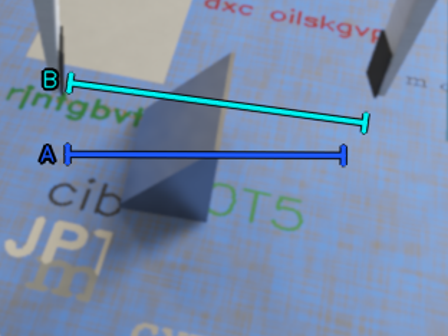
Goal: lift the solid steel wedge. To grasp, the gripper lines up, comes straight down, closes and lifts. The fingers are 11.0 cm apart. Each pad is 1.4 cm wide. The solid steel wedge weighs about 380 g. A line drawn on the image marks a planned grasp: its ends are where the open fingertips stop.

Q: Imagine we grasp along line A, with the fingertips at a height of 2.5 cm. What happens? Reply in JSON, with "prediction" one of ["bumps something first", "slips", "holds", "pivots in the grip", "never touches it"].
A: {"prediction": "pivots in the grip"}
